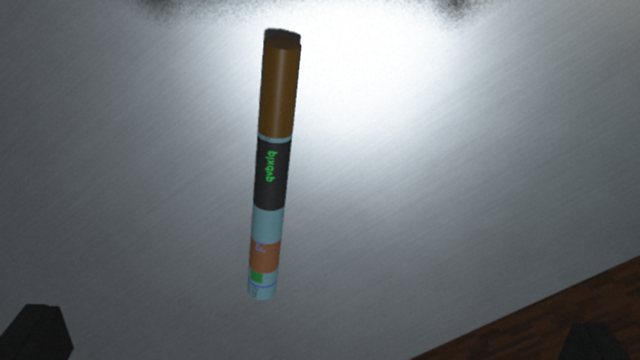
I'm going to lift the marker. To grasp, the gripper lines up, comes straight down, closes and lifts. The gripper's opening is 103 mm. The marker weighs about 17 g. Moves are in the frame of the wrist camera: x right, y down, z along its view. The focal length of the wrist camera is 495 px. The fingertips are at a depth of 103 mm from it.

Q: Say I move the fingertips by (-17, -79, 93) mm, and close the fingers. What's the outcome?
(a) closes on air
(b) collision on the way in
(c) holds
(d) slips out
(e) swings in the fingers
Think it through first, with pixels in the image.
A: Open fingertips: (145, 58) and (405, 66)
Their height above the table: 20 mm
Way in: clear.
Between the pads: nothing. They close 4 mm short of it.
Answer: a
